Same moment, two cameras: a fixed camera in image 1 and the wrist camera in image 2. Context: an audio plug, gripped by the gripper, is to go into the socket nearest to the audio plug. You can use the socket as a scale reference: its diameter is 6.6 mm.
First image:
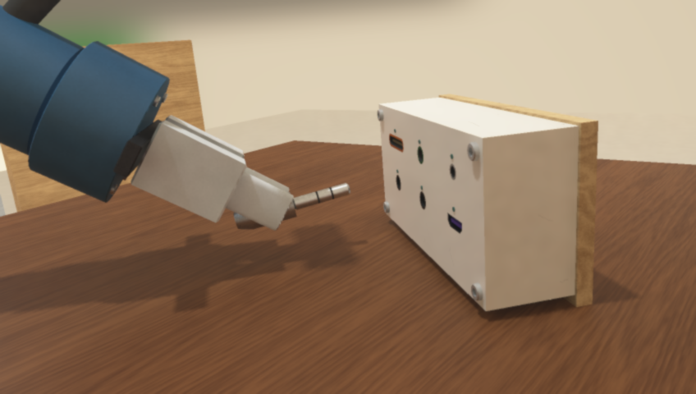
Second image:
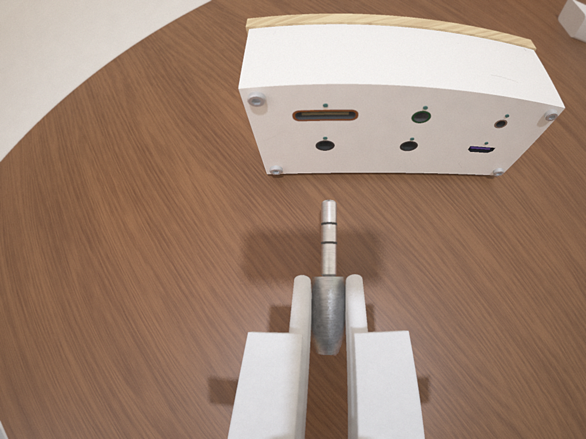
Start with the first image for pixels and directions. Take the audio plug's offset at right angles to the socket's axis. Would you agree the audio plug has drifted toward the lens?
Yes
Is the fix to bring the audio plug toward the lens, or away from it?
Away from the lens, 1.0 mm.
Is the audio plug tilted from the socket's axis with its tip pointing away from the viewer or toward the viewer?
Toward
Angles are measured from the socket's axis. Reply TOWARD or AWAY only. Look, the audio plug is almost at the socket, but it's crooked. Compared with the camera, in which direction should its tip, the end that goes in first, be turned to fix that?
AWAY
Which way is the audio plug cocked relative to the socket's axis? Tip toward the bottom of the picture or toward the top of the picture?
Up
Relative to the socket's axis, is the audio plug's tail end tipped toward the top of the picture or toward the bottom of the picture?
Down
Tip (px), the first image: (349, 188)
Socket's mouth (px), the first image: (398, 182)
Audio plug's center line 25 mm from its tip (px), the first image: (302, 201)
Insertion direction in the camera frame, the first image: [0.97, -0.13, 0.18]
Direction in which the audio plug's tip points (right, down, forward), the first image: [0.95, -0.28, 0.13]
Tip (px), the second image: (329, 201)
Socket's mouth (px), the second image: (325, 145)
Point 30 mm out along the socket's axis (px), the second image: (327, 208)
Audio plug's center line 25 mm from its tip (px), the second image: (329, 263)
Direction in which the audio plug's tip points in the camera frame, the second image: [0.02, -0.98, 0.19]
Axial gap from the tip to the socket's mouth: 27.0 mm
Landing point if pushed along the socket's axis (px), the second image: (326, 144)
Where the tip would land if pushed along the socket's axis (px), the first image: (398, 181)
